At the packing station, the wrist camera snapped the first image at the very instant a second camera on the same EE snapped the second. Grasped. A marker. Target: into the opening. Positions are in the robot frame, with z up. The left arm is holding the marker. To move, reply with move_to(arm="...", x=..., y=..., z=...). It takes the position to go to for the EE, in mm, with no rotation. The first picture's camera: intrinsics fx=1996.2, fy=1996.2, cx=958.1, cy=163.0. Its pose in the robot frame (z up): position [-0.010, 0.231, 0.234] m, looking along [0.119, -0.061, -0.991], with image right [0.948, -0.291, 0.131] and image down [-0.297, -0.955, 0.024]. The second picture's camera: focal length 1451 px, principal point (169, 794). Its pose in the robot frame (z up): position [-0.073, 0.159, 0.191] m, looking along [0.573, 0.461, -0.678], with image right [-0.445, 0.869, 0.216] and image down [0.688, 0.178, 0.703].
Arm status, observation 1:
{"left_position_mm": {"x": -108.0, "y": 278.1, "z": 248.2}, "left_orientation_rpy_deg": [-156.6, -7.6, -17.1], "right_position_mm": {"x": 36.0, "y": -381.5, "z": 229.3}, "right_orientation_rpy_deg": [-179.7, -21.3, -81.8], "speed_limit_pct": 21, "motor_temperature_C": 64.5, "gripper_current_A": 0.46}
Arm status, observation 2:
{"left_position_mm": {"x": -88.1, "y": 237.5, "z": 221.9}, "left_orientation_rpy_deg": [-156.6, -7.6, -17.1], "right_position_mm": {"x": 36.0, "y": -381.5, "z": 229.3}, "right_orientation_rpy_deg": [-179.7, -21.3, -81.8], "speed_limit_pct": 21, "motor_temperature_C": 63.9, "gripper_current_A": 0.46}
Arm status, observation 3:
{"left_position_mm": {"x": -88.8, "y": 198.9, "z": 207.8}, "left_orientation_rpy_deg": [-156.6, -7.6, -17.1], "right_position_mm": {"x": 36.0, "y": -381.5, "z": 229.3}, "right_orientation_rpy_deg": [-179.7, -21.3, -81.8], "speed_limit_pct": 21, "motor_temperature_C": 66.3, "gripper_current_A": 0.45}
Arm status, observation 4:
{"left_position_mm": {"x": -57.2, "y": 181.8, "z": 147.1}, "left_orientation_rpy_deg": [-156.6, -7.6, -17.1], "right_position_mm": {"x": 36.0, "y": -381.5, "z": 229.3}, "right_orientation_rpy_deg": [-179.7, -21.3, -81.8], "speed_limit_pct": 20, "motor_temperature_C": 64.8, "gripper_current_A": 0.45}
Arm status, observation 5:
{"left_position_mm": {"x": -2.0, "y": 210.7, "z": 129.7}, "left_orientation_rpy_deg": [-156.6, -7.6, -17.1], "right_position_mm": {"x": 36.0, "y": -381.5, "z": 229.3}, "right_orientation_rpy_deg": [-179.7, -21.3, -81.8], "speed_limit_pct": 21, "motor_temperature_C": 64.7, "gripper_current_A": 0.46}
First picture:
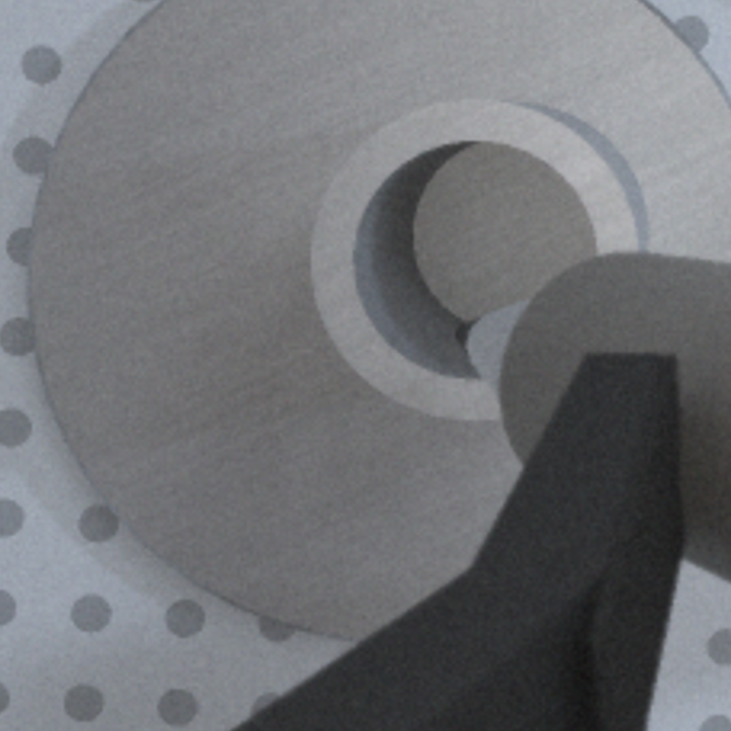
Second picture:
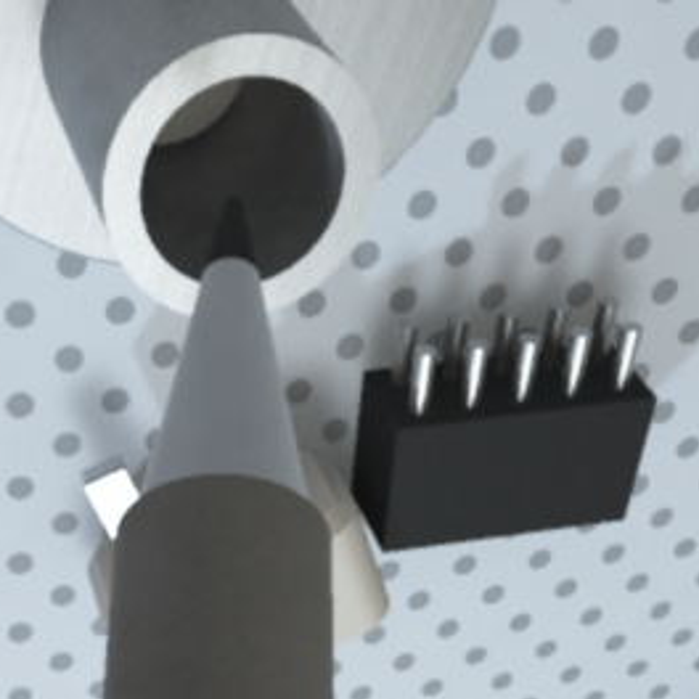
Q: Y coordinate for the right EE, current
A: -381.5

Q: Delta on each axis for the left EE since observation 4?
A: {"x": 55.2, "y": 28.9, "z": -17.4}
